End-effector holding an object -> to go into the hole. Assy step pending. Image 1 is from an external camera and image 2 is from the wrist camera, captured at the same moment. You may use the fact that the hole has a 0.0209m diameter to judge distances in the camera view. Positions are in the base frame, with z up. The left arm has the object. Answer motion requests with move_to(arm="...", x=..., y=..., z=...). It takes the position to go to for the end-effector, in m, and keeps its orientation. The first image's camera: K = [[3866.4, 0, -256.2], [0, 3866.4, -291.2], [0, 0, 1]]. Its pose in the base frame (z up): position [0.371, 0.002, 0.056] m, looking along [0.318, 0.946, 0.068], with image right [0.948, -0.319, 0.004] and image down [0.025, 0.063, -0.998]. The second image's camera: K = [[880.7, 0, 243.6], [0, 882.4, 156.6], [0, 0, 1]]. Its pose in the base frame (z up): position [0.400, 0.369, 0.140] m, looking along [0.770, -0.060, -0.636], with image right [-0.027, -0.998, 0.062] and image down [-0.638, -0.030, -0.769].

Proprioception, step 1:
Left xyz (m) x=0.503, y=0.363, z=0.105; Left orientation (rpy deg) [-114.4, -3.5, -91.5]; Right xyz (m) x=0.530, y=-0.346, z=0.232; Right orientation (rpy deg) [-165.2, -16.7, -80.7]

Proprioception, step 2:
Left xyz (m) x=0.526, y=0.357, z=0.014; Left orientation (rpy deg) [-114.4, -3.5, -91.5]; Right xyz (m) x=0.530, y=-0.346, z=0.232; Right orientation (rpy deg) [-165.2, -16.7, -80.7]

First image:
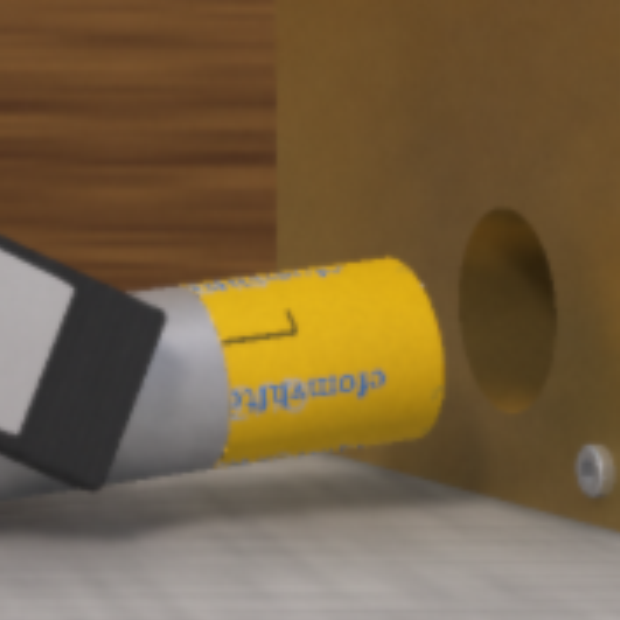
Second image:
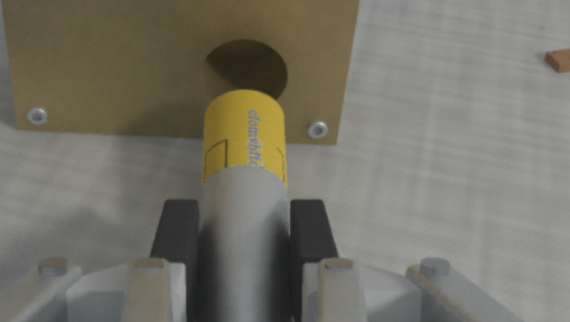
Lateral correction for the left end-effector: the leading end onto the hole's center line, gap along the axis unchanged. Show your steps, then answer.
Now at x=0.526, y=0.357, z=0.014
Move by x=0.000, y=0.000, z=0.004
x: 0.526 + 0.000 = 0.526
y: 0.357 + 0.000 = 0.357
z: 0.014 + 0.004 = 0.018
Answer: move_to(arm="left", x=0.526, y=0.357, z=0.018)
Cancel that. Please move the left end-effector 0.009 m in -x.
move_to(arm="left", x=0.517, y=0.357, z=0.014)
